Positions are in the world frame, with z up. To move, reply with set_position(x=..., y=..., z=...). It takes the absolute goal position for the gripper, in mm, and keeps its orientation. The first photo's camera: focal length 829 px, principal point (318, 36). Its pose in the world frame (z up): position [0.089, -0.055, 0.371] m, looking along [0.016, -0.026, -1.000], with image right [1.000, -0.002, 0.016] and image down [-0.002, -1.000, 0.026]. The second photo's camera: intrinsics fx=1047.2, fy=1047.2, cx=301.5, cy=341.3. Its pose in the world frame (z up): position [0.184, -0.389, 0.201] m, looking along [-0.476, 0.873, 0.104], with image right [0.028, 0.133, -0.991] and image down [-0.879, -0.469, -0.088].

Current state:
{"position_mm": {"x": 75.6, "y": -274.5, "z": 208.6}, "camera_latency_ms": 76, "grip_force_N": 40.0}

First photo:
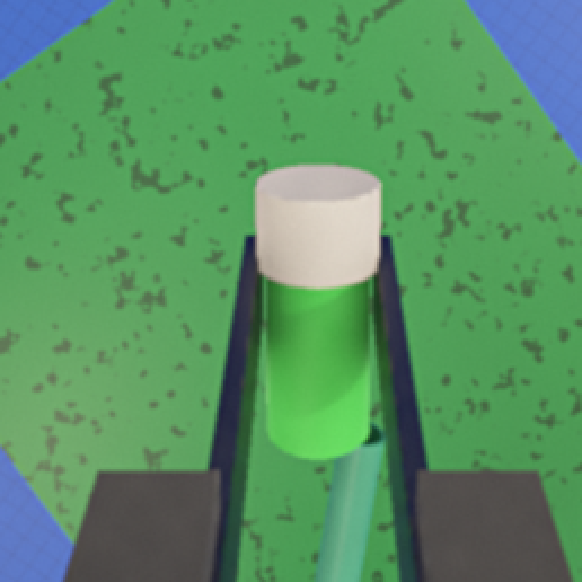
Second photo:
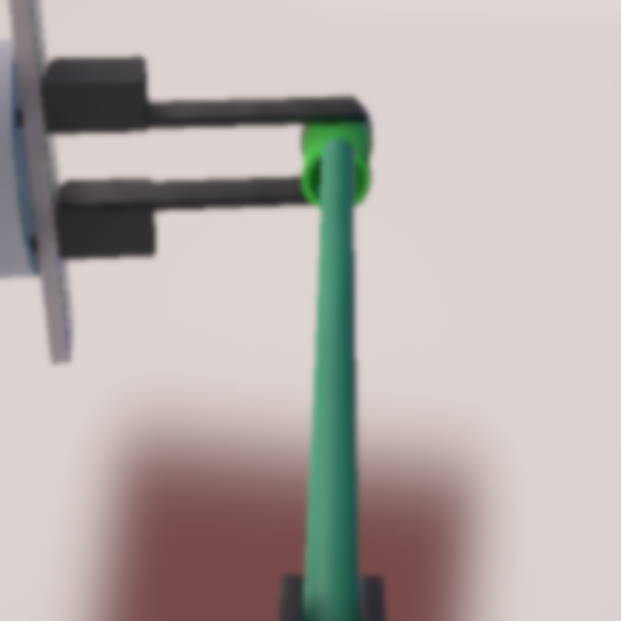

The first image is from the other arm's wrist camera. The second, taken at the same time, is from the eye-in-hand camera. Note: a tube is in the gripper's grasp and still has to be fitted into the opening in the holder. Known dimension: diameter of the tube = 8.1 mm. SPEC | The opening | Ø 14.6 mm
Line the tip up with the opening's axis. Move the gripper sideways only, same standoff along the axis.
set_position(x=67.6, y=-274.5, z=208.7)

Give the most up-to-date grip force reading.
40.0 N

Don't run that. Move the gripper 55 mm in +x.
set_position(x=130.6, y=-274.5, z=208.6)
